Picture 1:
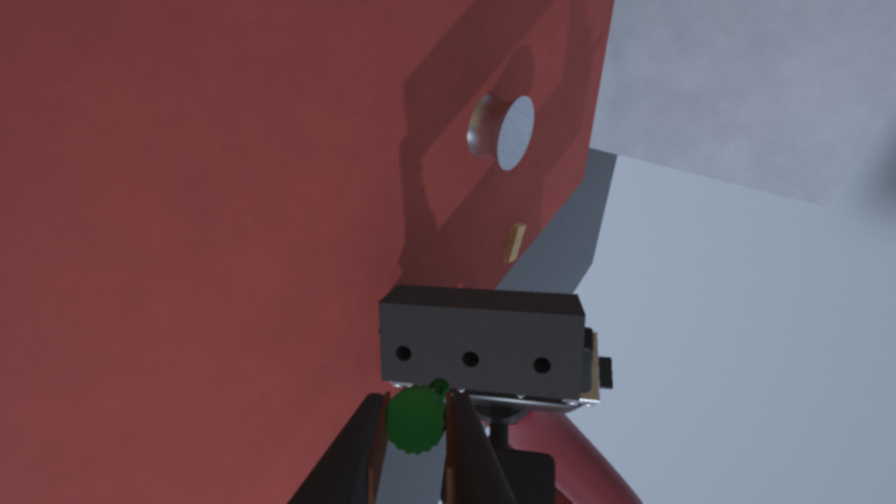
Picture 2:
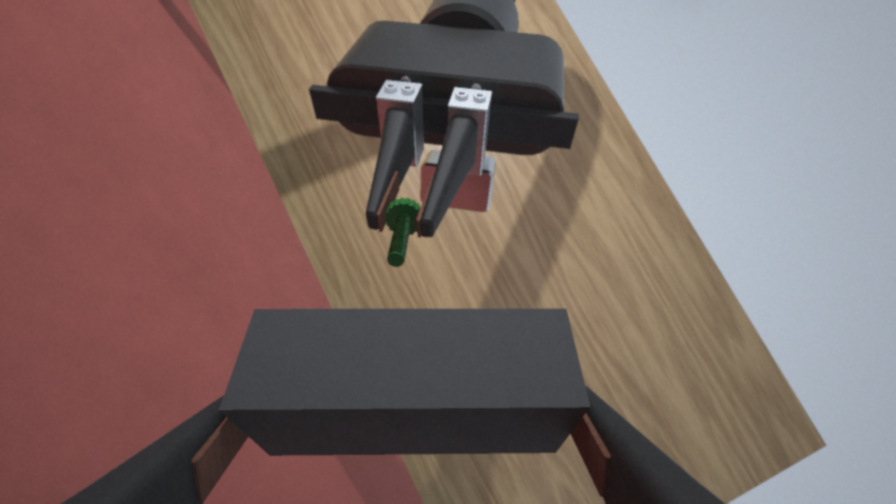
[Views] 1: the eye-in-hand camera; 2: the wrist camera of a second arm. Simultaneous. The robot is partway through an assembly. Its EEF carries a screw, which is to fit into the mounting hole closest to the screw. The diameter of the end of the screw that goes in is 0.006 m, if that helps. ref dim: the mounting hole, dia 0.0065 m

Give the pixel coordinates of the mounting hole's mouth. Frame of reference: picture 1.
(470, 359)
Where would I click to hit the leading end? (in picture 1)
(440, 387)
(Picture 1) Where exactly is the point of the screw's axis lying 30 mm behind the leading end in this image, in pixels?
(417, 416)
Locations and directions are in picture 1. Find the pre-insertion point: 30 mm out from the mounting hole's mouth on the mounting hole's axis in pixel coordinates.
(457, 403)
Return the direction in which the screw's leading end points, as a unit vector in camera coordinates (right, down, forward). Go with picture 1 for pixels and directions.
[0.16, 0.09, 0.98]
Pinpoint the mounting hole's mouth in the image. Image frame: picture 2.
(405, 334)
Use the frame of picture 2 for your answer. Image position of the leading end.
(395, 260)
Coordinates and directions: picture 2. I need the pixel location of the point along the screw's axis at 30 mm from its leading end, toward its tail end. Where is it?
(404, 218)
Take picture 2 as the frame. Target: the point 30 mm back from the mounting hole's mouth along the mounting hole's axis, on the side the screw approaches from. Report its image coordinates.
(411, 250)
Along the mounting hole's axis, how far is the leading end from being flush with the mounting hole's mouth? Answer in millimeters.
30 mm
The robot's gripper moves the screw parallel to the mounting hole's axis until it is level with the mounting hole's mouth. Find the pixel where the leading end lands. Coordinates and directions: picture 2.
(388, 343)
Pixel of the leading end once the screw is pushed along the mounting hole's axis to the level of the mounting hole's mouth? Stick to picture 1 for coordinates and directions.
(456, 345)
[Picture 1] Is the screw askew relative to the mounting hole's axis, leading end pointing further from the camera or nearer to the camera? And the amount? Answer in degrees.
Further, 17°
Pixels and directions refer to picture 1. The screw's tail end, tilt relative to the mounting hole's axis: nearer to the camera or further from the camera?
Nearer
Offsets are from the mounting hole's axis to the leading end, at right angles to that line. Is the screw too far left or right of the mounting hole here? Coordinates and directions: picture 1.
left
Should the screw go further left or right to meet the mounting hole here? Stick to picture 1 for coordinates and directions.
right
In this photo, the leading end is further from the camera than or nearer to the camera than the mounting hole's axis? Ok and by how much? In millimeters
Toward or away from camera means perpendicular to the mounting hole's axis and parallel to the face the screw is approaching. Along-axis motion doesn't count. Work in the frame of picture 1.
Nearer, 3 mm
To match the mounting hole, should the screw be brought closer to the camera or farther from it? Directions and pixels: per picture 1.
Farther
